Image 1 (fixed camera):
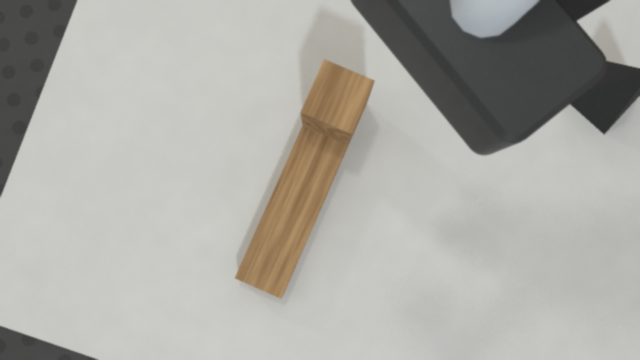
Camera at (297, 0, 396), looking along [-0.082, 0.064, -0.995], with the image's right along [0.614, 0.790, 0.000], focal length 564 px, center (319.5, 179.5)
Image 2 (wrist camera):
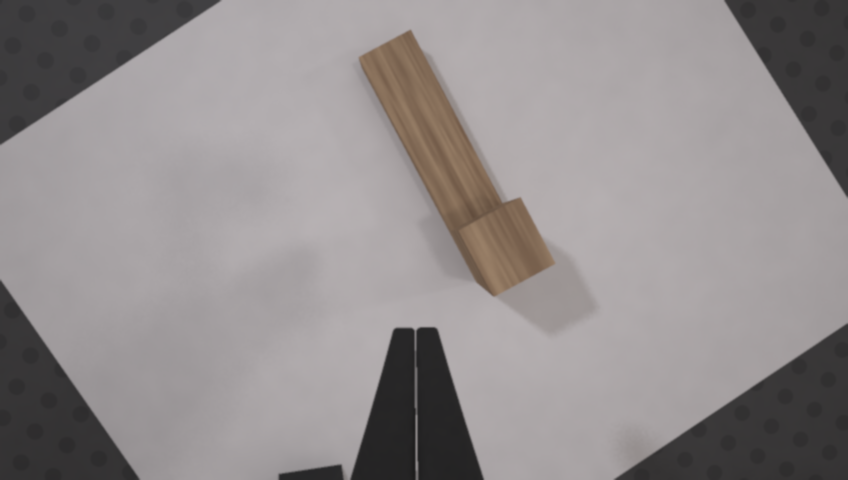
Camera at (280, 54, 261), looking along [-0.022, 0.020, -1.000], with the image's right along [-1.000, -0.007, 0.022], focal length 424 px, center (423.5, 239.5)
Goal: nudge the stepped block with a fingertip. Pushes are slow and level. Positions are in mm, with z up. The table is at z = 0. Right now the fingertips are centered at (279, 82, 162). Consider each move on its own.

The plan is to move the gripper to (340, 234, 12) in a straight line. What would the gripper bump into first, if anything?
The pyramid

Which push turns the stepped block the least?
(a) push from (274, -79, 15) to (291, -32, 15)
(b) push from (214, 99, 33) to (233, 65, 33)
(b)

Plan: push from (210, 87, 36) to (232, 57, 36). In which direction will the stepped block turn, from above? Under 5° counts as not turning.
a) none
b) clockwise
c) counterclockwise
a

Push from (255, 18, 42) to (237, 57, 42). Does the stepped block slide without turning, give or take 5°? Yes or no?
Yes

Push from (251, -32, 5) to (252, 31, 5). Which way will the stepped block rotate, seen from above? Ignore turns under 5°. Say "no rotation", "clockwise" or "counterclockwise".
counterclockwise

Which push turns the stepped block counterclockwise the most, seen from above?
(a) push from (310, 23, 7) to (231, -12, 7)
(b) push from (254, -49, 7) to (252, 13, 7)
(b)

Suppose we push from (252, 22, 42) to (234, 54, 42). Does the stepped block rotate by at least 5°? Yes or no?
No
